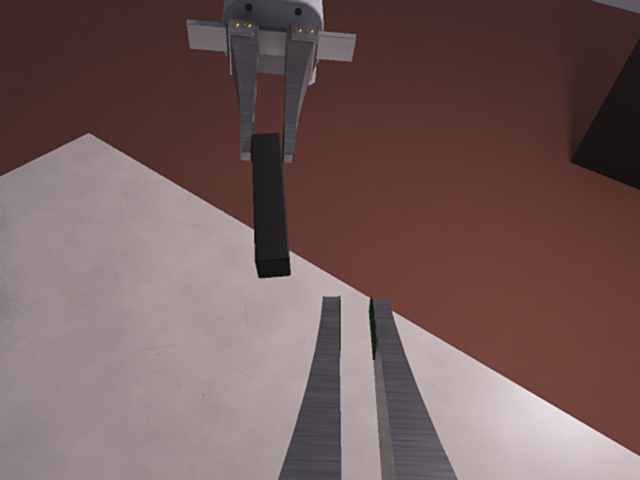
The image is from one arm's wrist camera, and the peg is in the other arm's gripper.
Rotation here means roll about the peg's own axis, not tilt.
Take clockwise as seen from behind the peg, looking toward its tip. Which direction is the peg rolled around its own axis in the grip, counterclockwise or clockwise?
clockwise
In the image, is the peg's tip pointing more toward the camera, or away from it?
toward
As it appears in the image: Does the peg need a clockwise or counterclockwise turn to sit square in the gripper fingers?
clockwise
